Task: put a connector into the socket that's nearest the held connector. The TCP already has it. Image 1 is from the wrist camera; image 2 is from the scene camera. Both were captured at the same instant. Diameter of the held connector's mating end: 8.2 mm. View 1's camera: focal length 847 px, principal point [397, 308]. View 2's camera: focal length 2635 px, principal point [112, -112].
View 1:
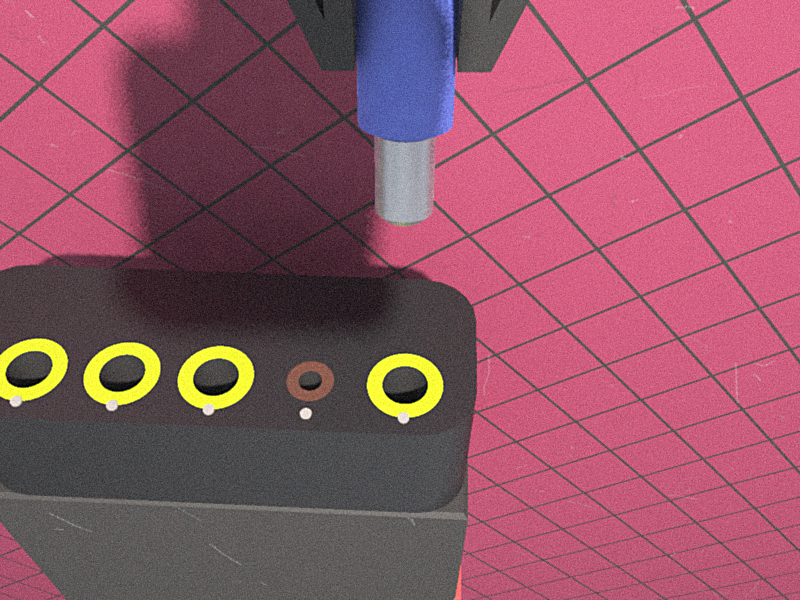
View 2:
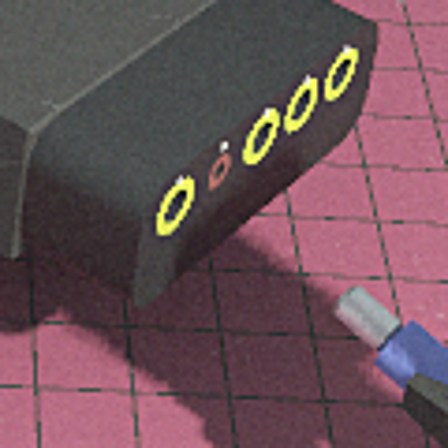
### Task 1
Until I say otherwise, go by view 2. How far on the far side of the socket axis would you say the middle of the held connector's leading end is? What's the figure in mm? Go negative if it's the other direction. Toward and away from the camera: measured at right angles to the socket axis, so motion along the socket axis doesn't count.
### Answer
0.5
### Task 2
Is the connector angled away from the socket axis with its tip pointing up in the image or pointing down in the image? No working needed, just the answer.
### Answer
up
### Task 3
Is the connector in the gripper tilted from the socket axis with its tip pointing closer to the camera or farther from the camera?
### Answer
closer
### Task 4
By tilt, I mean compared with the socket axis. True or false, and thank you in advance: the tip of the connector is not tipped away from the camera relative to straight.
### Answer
True
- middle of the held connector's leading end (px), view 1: [404, 216]
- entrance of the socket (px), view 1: [405, 384]
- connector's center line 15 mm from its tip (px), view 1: [405, 114]
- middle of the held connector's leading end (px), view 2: [342, 296]
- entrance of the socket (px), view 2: [175, 206]
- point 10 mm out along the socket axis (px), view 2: [212, 226]
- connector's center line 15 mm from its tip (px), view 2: [396, 344]
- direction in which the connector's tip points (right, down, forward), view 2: [-0.73, -0.63, 0.26]
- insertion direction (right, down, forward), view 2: [-0.80, -0.39, 0.45]
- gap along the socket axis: 43.0 mm
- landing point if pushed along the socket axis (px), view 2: [176, 205]
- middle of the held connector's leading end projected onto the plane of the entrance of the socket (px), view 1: [401, 384]
